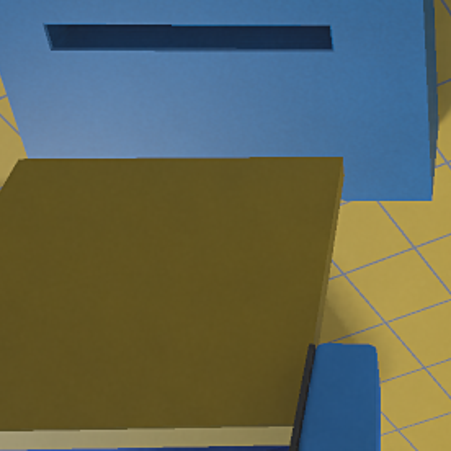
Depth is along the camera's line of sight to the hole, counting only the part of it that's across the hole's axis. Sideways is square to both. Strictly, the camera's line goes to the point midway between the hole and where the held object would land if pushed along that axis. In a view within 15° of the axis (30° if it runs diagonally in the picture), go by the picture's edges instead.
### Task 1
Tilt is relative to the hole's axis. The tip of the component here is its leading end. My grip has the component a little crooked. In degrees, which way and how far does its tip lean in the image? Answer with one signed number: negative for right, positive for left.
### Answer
3°
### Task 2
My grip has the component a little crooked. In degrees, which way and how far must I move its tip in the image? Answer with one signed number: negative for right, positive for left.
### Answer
-3°
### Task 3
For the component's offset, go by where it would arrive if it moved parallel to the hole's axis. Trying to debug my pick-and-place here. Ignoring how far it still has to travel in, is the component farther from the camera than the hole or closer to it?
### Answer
Farther
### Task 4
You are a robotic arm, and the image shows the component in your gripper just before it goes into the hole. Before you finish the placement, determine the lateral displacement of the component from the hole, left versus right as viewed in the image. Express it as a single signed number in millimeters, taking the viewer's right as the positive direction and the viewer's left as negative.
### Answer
+8 mm
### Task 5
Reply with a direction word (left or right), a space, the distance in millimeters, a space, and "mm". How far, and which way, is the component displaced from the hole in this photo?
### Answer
right 8 mm
